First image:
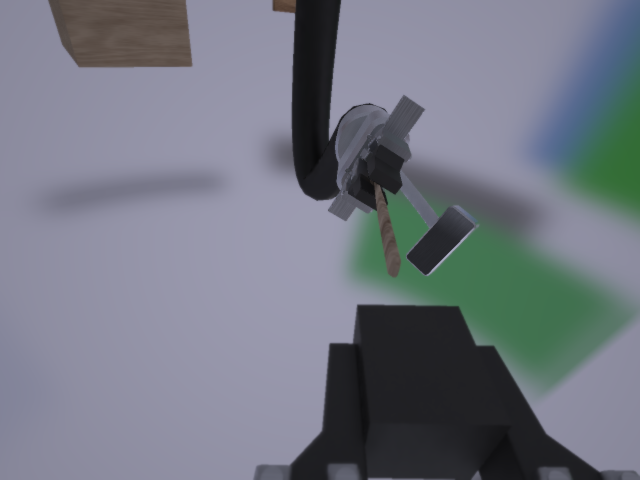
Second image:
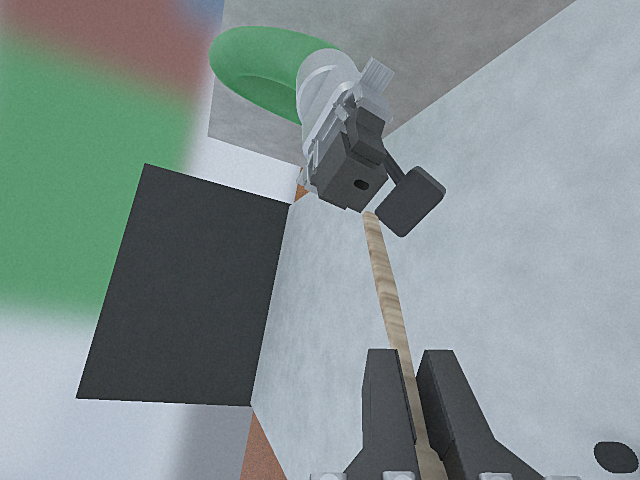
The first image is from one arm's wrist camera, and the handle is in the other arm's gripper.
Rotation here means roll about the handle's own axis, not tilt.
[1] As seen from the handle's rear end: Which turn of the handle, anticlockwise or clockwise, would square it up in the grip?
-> anticlockwise
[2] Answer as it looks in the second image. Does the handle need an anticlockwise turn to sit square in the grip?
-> yes
